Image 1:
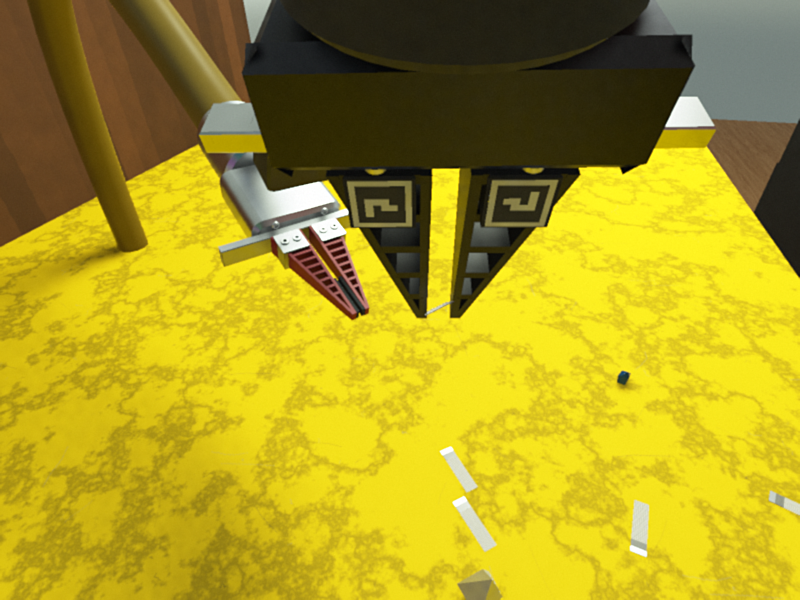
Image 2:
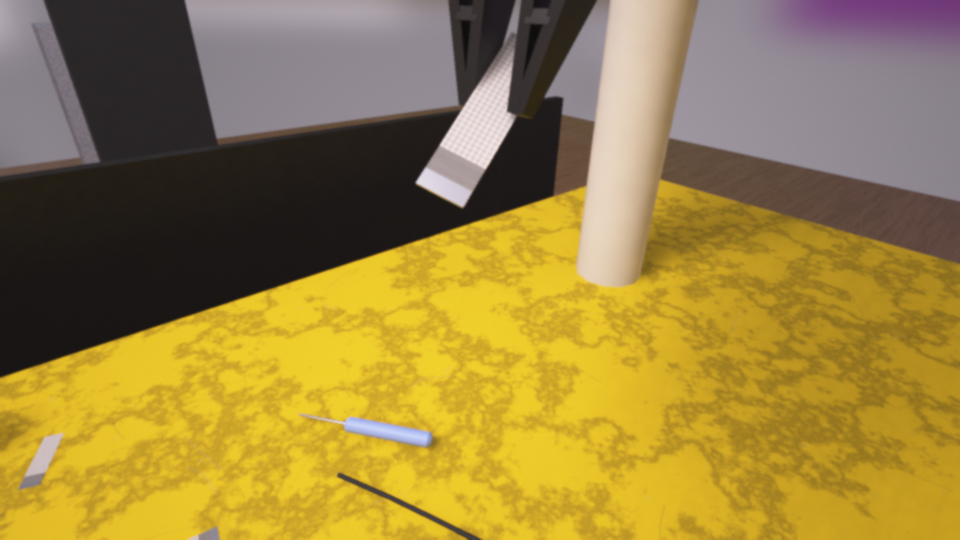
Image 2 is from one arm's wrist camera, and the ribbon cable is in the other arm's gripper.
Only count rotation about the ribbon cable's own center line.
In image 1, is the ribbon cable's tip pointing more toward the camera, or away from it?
Away
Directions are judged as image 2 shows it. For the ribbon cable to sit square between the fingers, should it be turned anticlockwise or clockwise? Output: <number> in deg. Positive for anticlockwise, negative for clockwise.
27
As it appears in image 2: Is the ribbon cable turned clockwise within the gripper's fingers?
Yes
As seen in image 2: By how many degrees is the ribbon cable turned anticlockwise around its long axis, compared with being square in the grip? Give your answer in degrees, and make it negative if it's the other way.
-27
